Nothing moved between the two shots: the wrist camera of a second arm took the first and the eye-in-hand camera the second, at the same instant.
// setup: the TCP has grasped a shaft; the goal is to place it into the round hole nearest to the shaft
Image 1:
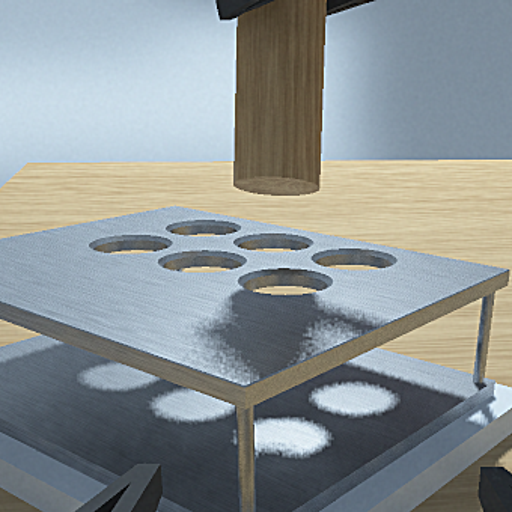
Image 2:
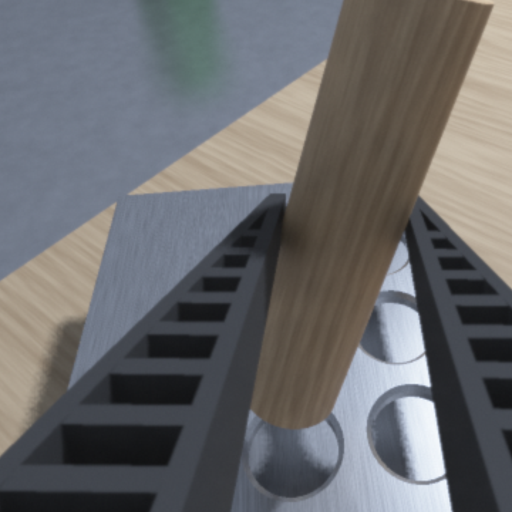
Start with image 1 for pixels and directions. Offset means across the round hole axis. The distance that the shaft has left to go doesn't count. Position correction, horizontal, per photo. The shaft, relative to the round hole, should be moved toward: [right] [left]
Right
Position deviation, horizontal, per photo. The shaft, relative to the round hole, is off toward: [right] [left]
Left
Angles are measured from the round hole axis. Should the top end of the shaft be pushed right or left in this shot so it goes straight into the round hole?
Left.
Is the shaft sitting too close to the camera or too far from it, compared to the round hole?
Too far
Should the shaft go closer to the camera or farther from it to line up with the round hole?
Closer
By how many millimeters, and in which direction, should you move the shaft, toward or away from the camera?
3.6 mm toward the camera
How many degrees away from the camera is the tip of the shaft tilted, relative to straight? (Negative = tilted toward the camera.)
-21.1°
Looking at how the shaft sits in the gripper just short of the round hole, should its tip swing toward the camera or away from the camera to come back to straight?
Its tip should swing 21.1° away from the camera.
